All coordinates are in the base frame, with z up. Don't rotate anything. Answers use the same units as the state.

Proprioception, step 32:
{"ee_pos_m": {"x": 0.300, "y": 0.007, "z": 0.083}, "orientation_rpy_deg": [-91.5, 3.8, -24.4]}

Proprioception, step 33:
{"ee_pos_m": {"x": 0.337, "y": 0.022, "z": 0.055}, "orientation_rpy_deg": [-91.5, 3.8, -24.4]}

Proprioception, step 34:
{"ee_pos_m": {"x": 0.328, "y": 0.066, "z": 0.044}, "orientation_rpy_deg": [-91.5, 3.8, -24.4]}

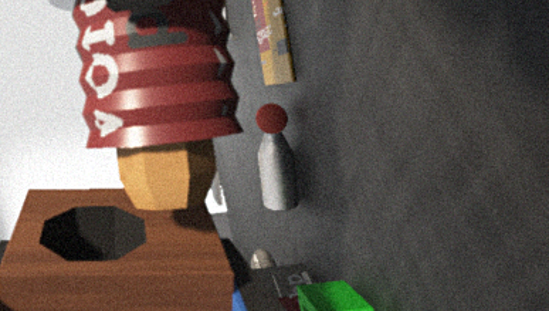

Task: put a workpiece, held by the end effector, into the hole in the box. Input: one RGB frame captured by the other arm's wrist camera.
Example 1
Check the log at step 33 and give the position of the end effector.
{"x": 0.337, "y": 0.022, "z": 0.055}
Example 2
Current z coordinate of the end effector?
0.044
